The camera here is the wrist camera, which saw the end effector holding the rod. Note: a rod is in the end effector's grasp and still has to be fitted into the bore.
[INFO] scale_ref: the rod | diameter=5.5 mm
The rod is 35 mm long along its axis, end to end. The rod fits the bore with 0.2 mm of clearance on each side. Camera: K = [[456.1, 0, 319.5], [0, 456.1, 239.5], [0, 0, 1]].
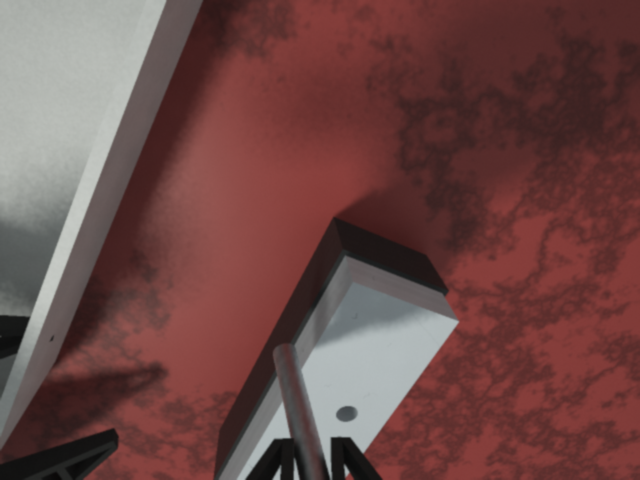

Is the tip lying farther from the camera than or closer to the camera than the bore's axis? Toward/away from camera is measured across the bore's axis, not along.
Closer
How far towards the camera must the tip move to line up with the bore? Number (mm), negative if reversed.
-23.7
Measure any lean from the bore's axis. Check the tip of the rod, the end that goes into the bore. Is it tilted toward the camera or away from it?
Toward the camera
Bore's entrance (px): (347, 413)
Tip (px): (284, 351)
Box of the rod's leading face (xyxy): [272, 343, 295, 359]
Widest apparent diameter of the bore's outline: 22 px
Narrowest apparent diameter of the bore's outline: 16 px
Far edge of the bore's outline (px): (347, 421)
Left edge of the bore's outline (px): (335, 415)
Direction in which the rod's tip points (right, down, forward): [-0.24, -0.55, 0.80]
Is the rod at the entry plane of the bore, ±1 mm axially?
Yes
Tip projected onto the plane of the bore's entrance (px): (284, 349)
